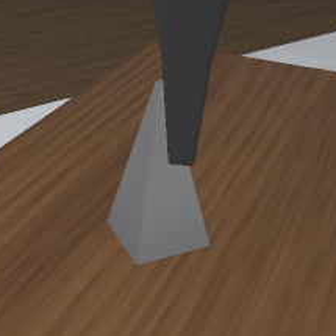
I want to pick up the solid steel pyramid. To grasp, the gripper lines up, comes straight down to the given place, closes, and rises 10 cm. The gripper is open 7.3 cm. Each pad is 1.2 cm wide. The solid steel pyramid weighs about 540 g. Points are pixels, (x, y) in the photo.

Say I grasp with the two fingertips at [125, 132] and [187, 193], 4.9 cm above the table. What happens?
It's held firmly, and lifts cleanly.
